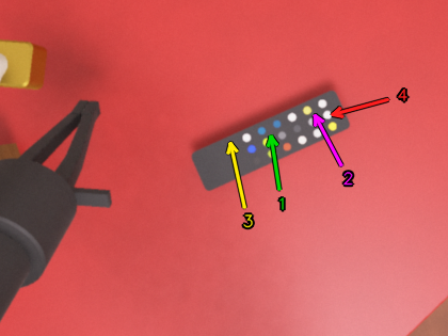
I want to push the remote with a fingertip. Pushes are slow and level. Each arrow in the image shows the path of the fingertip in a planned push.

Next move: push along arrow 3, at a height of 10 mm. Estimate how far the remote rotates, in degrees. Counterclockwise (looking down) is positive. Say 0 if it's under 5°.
-25
